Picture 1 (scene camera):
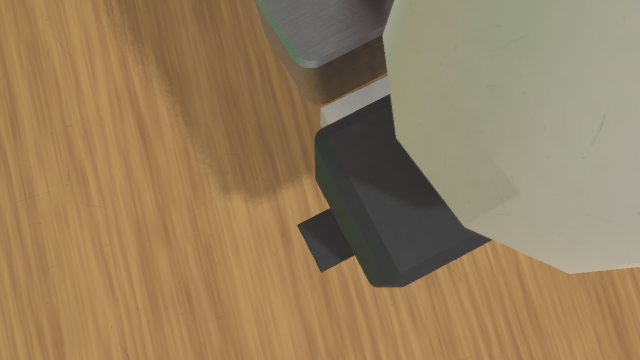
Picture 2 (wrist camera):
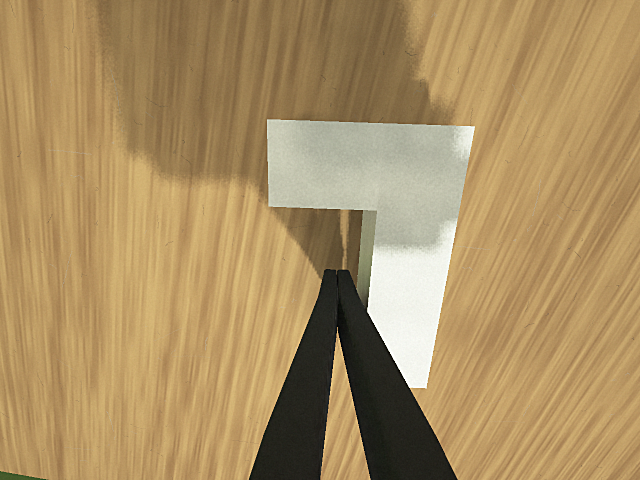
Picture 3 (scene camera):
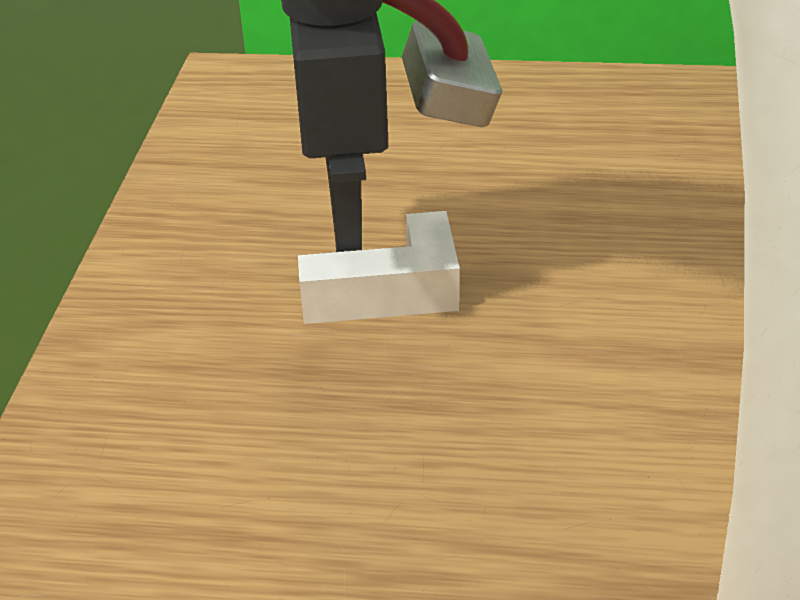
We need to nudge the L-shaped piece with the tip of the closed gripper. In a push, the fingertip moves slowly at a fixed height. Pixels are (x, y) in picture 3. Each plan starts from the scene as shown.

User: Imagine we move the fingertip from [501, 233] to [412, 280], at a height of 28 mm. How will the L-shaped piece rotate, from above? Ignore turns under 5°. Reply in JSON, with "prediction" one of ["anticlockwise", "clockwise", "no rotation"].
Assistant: {"prediction": "clockwise"}

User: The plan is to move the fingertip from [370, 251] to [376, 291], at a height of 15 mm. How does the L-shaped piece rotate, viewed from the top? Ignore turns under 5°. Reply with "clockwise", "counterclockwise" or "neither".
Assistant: counterclockwise

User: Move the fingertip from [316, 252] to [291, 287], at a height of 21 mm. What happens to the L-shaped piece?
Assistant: It slides, and turns counterclockwise by about 15° (seen from above).
